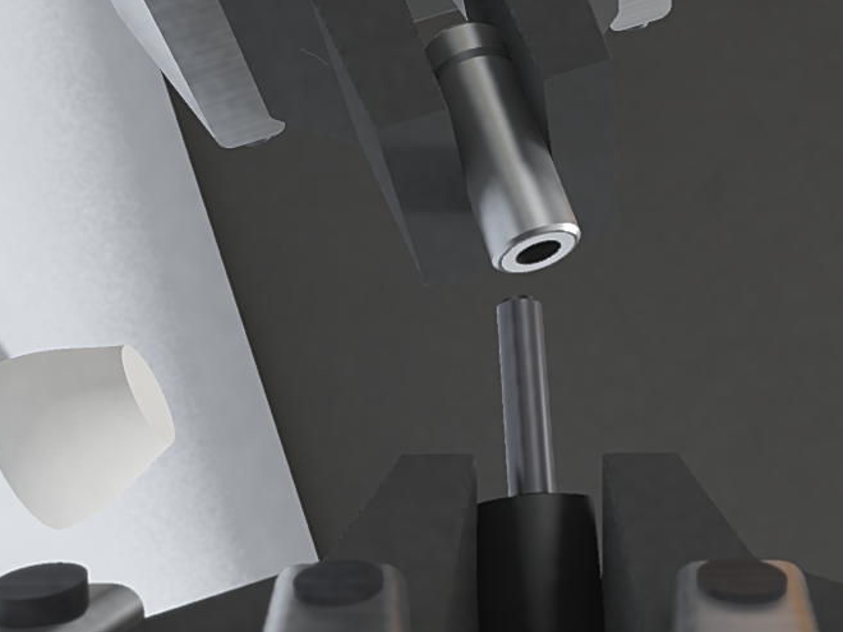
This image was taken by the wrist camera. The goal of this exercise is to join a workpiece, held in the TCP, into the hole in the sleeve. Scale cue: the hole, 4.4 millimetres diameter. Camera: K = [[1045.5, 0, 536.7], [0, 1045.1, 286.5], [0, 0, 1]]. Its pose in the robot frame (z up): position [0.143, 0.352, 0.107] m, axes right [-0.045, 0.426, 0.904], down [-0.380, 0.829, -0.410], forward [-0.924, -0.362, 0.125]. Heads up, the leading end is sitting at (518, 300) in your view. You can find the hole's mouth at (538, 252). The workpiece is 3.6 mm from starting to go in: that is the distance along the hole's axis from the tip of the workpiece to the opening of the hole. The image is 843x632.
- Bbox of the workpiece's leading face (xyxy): [503, 294, 534, 305]
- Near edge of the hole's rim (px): (535, 242)
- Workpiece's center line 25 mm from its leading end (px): (539, 590)
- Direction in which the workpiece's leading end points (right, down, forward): [-0.07, -0.94, 0.34]
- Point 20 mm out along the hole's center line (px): (616, 459)
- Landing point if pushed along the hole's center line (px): (506, 266)
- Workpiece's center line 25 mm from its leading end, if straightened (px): (617, 572)
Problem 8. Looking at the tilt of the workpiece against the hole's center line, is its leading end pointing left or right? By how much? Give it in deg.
Right, 15°
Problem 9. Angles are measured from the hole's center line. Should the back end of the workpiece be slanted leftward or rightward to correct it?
It should be slanted rightward.
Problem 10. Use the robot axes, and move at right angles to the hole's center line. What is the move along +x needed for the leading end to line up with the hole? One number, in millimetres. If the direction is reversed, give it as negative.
1
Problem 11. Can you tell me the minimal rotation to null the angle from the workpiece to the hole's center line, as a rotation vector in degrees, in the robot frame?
[15, 0, -2]
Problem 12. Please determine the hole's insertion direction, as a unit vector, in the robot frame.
[0.00, -0.99, 0.11]
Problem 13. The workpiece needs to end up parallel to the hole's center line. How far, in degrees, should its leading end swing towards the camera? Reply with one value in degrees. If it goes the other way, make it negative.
-1
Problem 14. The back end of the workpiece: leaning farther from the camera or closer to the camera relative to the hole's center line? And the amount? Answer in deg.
Farther, 1°
